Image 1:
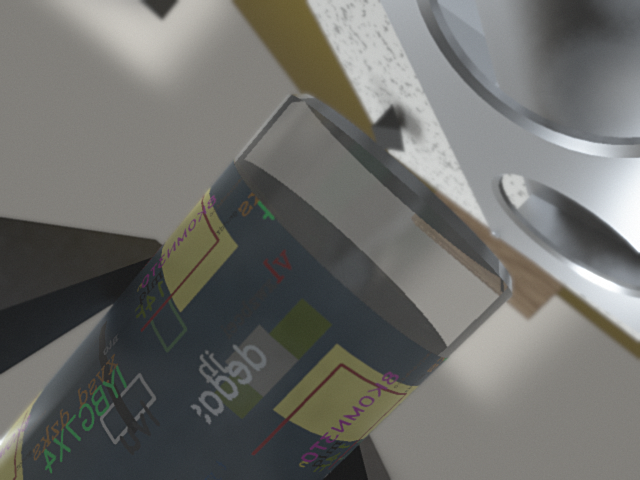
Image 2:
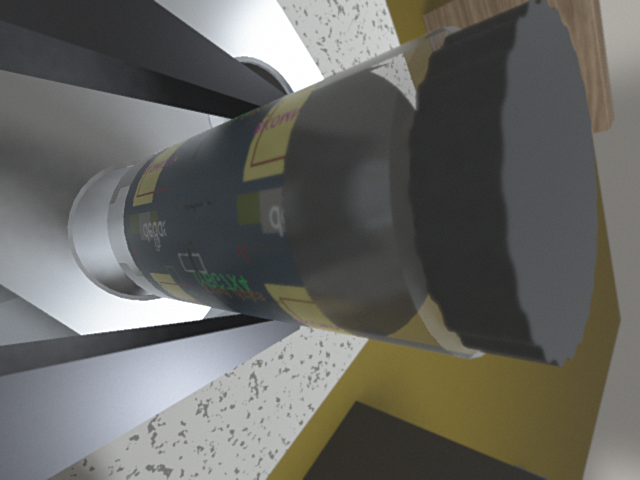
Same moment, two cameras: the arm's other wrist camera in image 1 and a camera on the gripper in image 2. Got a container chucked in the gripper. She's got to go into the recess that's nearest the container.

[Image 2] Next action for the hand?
Swing the container's rear end 3 deg towards the camera, pivoting on its leading end. Move the container 1.5 mm down in the image and 1.3 mm towards the camera. Then slide it straight in.
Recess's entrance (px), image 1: (533, 41)
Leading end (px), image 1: (401, 188)
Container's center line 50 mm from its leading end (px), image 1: (252, 349)
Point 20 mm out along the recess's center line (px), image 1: (461, 115)
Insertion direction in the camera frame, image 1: [0.68, -0.72, -0.09]
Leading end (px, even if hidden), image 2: (186, 225)
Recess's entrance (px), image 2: (150, 230)
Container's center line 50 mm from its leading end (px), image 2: (259, 218)
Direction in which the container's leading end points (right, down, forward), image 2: [-0.71, 0.02, 0.70]
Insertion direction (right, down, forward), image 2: [-0.68, 0.00, 0.74]
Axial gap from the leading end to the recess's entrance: 39.1 mm
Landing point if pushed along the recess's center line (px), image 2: (152, 227)
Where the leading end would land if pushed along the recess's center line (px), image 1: (535, 48)

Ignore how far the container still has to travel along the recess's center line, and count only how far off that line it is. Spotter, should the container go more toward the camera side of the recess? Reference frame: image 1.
Yes

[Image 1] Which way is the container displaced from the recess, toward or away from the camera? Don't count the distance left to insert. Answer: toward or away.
away
